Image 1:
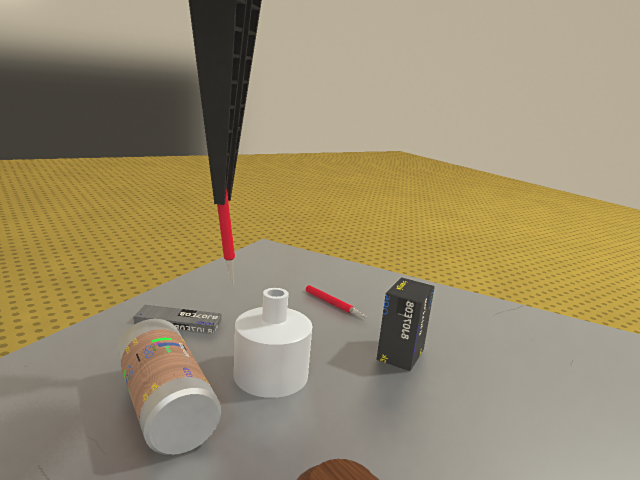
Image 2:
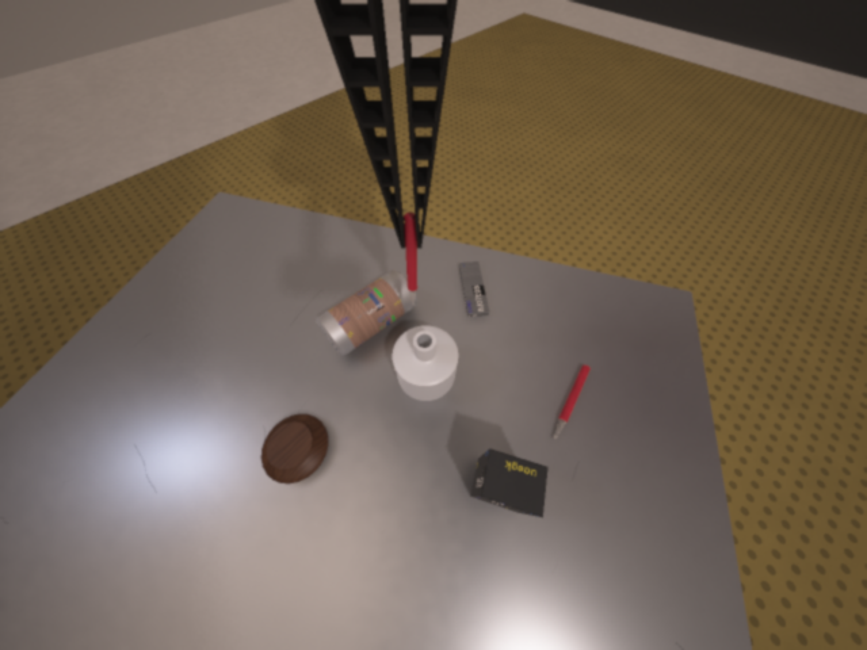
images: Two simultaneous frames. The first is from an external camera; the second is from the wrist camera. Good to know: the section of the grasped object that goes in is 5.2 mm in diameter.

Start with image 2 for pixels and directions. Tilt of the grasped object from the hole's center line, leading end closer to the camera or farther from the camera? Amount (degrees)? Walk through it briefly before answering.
If it were straight, the grasped object would be seen about 34° from end-on
It's seen about 43° from end-on
Its back end leans 43 - 34 = 9° farther from the camera, so its leading end points closer to the camera
Answer: 9 deg closer

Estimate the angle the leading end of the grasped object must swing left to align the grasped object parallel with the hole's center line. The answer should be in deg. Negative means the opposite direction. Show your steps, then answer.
Leading end at (413, 305)
50 mm back along its center line: (411, 245)
If it were straight, that would be at (407, 255)
The difference has a component of 4.2 px right
At about 1.8 px/mm, that's 4.2 / 1.8 = 2.3 mm
Its back end leans asin(2.3 / 50) = 3° that way, so its leading end points left
Answer: -3

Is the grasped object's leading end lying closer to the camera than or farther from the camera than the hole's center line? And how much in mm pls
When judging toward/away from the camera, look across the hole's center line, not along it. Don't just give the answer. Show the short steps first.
Image 2: leading end at (413, 305), hole at (424, 340)
Image 1: leading end at (232, 284), hole at (275, 293)
Let g be the gap along the axis, d the offset away from image 2's camera, and s the offset to the right in image 2
s ≈ -5.8 mm
In image 2 it looks 24.7 mm out along the axis: 0.45 g + 0.89 d + 0.03 s = 24.7
In image 1 it looks 3.6 mm out along the axis: 0.9 g + 0.06 d + 0.42 s = 3.6
Solving: g = 5.0 mm, d = 25.4 mm
Answer: 25.4 mm farther
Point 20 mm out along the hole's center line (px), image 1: (277, 262)
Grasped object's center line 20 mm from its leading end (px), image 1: (228, 253)
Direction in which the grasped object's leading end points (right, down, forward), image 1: [0.07, 0.96, 0.27]
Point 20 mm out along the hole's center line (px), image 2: (423, 326)
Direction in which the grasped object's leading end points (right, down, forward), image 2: [-0.03, 0.63, 0.78]
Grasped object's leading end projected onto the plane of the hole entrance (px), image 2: (413, 309)
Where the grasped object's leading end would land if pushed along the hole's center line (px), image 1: (232, 292)

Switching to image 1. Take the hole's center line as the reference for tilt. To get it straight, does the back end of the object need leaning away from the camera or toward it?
Toward the camera

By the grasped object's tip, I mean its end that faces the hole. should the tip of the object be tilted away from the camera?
yes
